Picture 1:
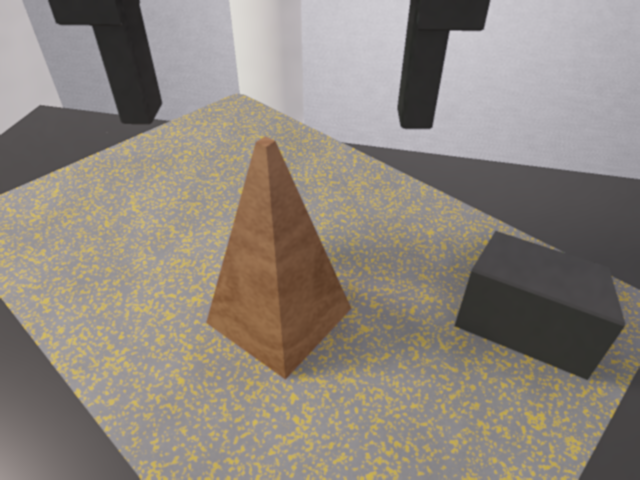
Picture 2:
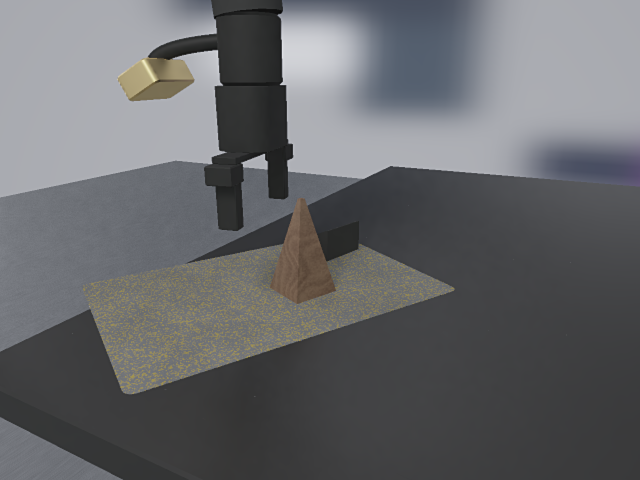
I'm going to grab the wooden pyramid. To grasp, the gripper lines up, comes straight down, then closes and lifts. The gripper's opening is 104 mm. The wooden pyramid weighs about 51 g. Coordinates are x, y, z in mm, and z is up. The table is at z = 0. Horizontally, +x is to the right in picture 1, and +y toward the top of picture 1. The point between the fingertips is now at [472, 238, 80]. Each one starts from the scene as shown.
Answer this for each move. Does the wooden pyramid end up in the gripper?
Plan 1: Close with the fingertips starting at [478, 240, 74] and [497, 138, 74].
No
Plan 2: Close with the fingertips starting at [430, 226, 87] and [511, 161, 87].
Yes
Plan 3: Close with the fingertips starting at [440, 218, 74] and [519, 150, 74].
Yes
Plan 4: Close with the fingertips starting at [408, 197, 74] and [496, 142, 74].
No
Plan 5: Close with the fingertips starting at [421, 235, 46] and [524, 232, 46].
No
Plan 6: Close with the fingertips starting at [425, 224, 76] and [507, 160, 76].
Yes
